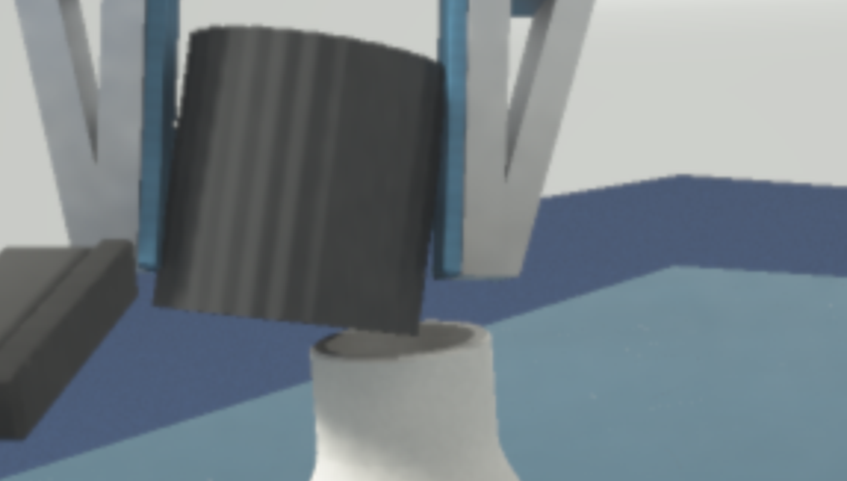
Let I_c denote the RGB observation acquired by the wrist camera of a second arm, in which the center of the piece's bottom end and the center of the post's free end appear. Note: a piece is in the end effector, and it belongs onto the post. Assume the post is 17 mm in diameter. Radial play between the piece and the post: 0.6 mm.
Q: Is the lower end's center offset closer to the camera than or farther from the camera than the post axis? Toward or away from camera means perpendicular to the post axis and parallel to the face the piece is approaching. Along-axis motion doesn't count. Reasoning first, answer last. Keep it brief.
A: Lower end at [287, 321], post at [401, 338]
Gap along the axis ≈ 3.4 mm
Pushed straight on, it lands at [290, 358]
Its miss has a component of 9.7 px closer to the camera
Scale that way ≈ 2.25 px/mm
Offset = 9.7 / 2.25 = 4.3 mm
Answer: Closer
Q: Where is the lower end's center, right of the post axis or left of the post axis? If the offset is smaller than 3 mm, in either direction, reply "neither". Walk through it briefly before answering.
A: Lower end at [287, 321], post at [401, 338]
Gap along the axis ≈ 3.4 mm
Pushed straight on, it lands at [290, 358]
Its miss has a component of 112.0 px left
Scale that way ≈ 10.99 px/mm
Offset = 112.0 / 10.99 = 10.2 mm
Answer: Left
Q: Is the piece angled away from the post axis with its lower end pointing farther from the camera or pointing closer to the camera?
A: Closer
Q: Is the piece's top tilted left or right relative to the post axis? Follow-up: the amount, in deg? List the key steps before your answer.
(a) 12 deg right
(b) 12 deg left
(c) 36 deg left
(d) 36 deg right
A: Lower end at [287, 321]
20 mm back along its center line: [315, 104]
If it were straight, that would be at [268, 101]
The difference has a component of 45.3 px right
At about 11.34 px/mm, that's 45.3 / 11.34 = 4.0 mm
Its top leans asin(4.0 / 20) = 12° that way, so its lower end points left
Answer: a
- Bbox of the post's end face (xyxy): [310, 320, 490, 359]
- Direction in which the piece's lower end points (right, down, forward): [-0.11, 0.99, -0.09]
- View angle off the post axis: 78 deg
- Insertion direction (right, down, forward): [0.05, 0.99, 0.15]
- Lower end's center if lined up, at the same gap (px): [398, 303]
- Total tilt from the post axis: 16 deg
